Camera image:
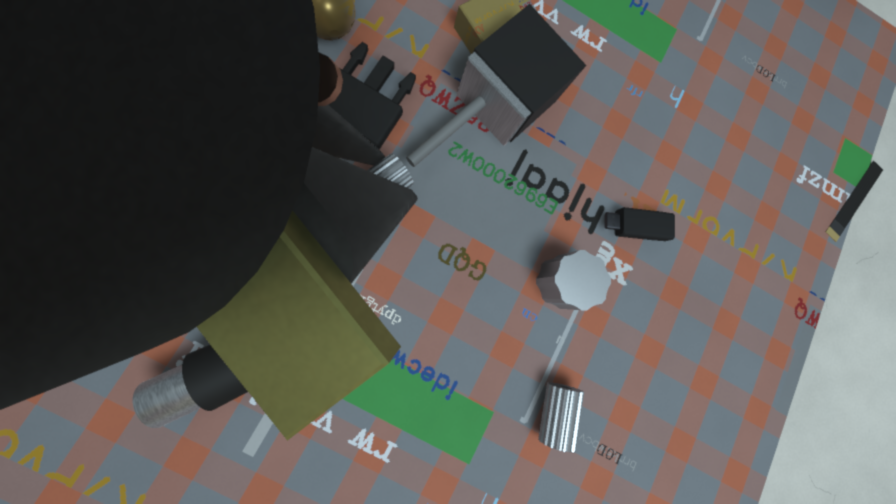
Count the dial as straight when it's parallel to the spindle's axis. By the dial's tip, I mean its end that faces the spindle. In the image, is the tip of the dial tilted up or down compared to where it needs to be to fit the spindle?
down
